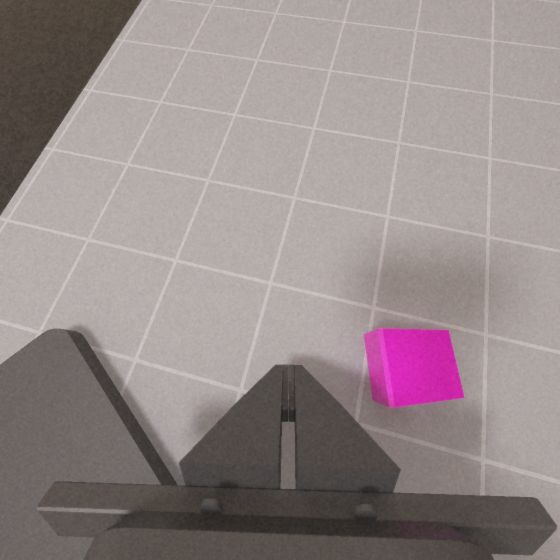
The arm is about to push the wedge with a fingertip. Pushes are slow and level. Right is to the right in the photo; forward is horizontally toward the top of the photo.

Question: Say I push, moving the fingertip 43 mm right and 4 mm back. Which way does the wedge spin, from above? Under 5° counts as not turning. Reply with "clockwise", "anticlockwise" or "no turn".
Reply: anticlockwise

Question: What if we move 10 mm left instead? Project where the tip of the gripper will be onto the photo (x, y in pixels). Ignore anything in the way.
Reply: (264, 370)

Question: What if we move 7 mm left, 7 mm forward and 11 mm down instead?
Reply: (272, 353)

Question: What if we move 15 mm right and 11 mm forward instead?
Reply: (323, 341)

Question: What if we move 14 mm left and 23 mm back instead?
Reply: (253, 432)
